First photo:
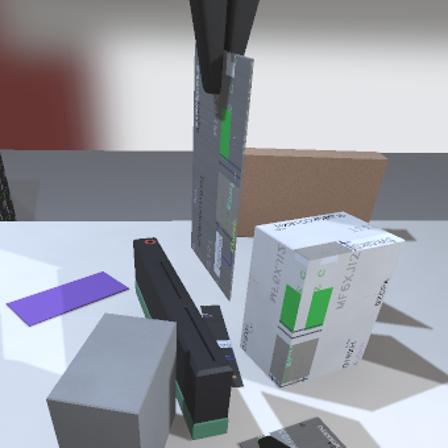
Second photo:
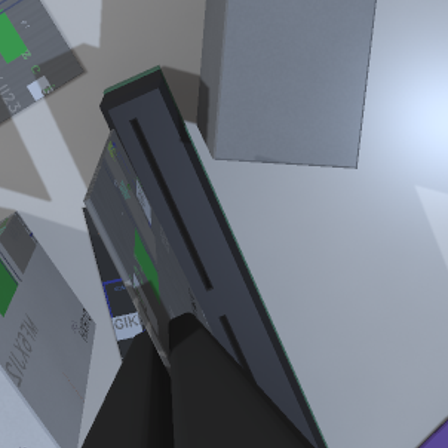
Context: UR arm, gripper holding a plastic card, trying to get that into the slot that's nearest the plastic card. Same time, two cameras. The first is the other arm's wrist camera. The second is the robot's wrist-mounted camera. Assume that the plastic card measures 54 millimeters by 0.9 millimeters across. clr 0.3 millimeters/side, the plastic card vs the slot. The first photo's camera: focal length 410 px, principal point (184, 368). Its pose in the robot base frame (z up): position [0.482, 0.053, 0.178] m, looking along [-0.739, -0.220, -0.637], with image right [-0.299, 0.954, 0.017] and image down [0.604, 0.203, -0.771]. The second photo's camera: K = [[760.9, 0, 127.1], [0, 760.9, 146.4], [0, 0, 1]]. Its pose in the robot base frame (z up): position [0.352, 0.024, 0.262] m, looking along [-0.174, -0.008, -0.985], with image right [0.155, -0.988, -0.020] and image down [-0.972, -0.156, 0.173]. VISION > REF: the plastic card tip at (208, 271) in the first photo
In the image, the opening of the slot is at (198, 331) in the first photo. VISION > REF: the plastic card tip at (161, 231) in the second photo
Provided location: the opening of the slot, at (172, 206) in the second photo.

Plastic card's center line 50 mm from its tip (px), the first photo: (214, 161)
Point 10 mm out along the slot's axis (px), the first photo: (199, 315)
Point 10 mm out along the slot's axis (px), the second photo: (173, 215)
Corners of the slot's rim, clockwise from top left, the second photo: (132, 124), (137, 122), (210, 285), (206, 287)
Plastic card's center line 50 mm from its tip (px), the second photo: (169, 299)
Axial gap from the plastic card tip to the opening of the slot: 0.038 m
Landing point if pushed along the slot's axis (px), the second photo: (158, 194)
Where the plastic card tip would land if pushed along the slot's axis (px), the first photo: (205, 335)
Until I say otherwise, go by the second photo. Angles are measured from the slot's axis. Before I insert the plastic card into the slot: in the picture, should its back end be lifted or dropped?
Dropped
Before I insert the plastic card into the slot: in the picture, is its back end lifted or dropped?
Lifted
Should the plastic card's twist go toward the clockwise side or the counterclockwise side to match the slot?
clockwise
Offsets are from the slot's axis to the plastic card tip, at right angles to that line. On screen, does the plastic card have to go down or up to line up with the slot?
Down
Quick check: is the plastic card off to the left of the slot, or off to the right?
It's off to the left.
